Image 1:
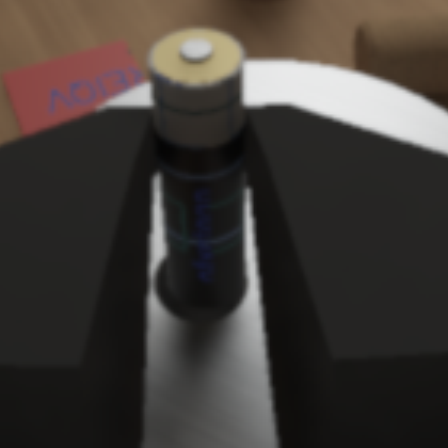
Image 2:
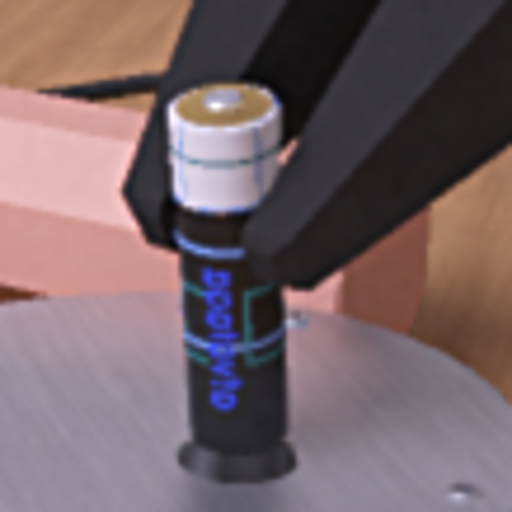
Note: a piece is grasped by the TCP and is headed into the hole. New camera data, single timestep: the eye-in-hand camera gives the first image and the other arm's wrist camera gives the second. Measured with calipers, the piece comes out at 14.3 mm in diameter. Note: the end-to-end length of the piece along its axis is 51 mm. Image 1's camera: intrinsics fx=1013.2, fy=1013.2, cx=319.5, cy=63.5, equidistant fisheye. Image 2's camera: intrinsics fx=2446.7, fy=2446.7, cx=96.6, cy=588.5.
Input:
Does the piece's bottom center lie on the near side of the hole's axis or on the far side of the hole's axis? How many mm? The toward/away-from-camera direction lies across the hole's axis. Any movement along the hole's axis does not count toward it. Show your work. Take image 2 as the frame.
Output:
Image 2: bottom at [239, 430], hole at [238, 456]
Image 1: bottom at [207, 279], hole at [200, 281]
Let g be the gap along the axis, d the offset away from image 2's camera, and s the offset to the right in image 2
s ≈ 0.1 mm
In image 2 it looks 3.8 mm out along the axis: 0.9 g + 0.43 d = 3.8
In image 1 it looks 0.3 mm out along the axis: 0.54 g - 0.66 d - 0.52 s = 0.3
Solving: g = 3.2 mm, d = 2.1 mm
=> far side, 2.1 mm

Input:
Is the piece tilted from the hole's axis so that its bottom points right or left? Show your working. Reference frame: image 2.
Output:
Bottom at [239, 430]
50 mm back along its center line: [223, 105]
If it were straight, that would be at [251, 88]
The difference has a component of 26.5 px left
At about 7.61 px/mm, that's 26.5 / 7.61 = 3.5 mm
Its top leans asin(3.5 / 50) = 4° that way, so its bottom points right
=> right

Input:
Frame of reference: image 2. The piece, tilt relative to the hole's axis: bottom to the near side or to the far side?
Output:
far side
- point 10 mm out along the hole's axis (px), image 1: [199, 250]
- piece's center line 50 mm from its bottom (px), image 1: [196, 55]
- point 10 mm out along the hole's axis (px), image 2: [240, 392]
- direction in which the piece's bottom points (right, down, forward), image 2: [0.08, 0.81, 0.58]
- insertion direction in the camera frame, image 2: [0.00, 0.88, 0.48]
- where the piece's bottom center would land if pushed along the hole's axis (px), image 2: [238, 450]
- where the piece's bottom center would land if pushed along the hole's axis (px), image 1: [207, 289]
